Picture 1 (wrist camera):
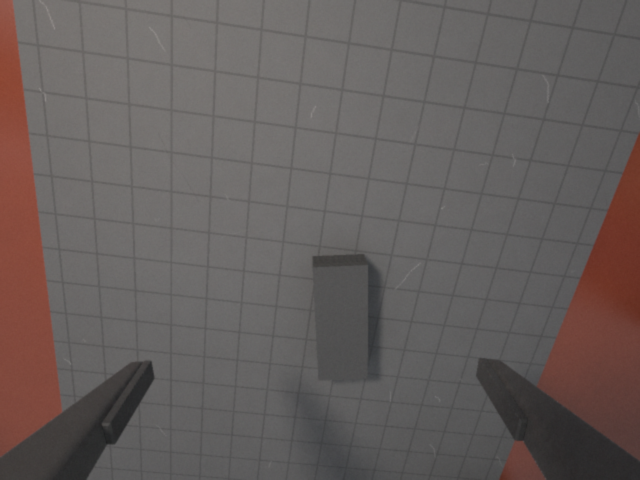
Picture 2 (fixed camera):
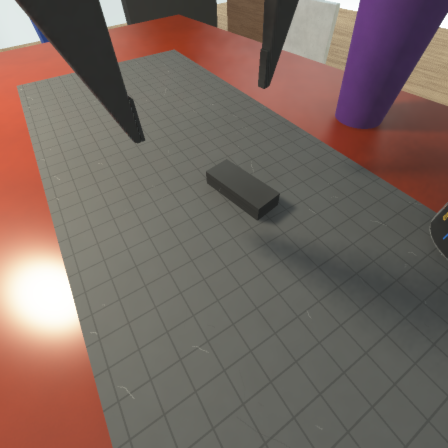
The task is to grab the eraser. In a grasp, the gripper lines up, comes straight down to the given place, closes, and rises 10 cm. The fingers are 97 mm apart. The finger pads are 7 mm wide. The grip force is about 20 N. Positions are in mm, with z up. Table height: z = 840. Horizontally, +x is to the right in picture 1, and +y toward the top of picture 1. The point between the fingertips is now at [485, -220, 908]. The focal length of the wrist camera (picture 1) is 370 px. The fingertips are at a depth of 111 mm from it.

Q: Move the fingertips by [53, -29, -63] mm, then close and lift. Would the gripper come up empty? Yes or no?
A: Yes

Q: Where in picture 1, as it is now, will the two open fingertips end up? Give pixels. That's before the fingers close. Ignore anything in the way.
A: [325, 332] and [523, 331]

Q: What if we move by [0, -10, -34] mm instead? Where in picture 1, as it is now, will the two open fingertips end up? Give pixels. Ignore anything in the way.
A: [193, 331] and [437, 330]

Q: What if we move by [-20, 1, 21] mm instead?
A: [36, 421] and [433, 417]
